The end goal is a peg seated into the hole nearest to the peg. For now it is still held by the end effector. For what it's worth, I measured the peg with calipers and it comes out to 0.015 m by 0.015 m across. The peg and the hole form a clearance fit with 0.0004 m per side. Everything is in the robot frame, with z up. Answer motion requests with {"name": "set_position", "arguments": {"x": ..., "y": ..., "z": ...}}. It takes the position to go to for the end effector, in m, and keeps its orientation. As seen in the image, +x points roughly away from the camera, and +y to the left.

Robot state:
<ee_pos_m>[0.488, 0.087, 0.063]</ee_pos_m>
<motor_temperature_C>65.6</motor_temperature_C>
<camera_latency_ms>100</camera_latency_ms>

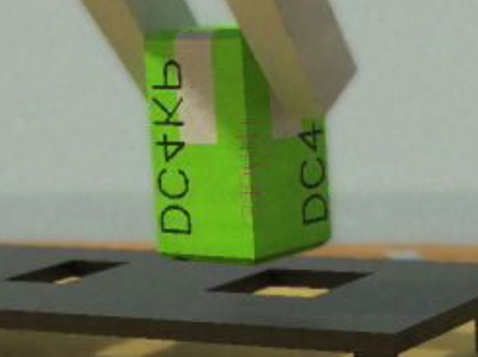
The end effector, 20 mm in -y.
{"name": "set_position", "arguments": {"x": 0.488, "y": 0.067, "z": 0.063}}
